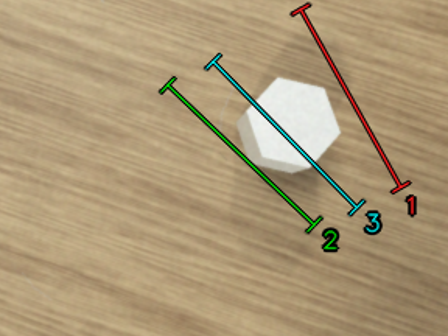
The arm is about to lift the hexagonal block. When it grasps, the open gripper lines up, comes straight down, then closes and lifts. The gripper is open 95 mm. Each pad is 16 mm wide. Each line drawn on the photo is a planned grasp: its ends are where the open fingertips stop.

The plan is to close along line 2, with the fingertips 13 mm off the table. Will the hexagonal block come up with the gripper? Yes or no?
No
